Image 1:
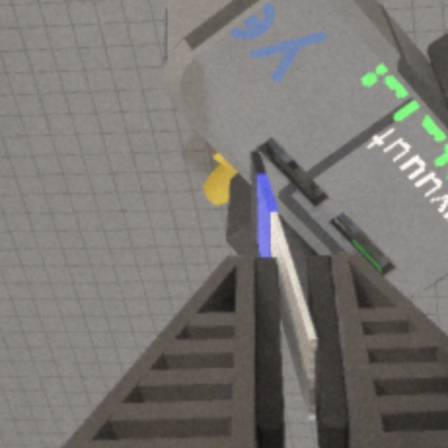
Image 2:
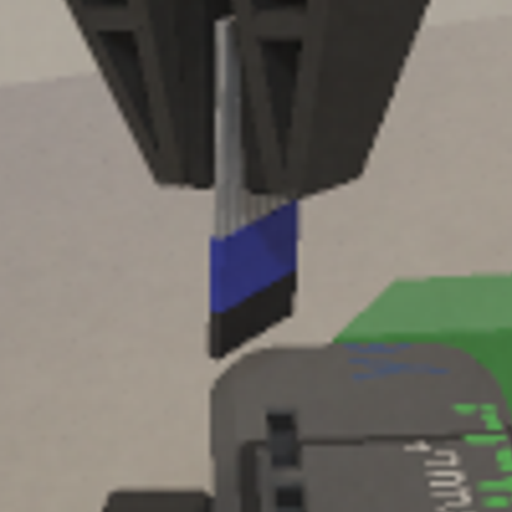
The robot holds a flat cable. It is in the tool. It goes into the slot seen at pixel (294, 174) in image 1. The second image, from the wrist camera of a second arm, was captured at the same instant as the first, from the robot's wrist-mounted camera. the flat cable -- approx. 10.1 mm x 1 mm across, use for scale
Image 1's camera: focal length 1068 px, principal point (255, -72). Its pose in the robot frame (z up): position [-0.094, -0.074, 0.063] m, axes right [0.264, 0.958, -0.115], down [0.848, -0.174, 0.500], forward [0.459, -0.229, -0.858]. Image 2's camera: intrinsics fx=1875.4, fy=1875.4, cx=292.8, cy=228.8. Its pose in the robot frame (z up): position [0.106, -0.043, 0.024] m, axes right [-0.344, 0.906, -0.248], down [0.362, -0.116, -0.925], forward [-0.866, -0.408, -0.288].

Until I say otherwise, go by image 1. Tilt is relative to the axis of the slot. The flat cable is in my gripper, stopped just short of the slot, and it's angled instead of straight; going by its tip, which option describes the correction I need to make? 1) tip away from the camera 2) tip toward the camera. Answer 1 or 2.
1

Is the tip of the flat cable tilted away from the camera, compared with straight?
No
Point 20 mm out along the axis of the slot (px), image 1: (315, 291)
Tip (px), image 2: (252, 334)

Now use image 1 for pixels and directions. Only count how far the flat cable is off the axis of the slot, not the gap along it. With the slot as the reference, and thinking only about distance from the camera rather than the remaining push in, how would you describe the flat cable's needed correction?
Further from the camera

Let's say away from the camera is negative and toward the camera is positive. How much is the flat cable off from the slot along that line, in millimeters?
+4 mm
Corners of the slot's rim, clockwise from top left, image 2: (266, 408), (294, 407), (301, 465), (271, 466)
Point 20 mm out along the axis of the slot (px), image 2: (278, 181)
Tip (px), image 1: (255, 187)

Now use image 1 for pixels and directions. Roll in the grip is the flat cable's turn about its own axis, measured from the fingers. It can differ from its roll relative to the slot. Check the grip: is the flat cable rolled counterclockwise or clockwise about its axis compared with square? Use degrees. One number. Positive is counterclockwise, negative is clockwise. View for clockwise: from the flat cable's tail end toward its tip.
-0.6

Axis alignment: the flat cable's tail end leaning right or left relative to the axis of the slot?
Right

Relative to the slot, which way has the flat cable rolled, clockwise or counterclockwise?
Clockwise
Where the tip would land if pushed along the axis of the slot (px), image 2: (253, 409)
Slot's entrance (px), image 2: (283, 435)
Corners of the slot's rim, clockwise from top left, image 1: (257, 149), (271, 138), (330, 199), (315, 209)
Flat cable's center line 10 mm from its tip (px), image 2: (256, 216)
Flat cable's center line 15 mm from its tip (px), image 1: (284, 285)
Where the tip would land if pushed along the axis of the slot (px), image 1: (251, 155)
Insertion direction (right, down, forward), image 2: [0.01, 0.96, 0.29]
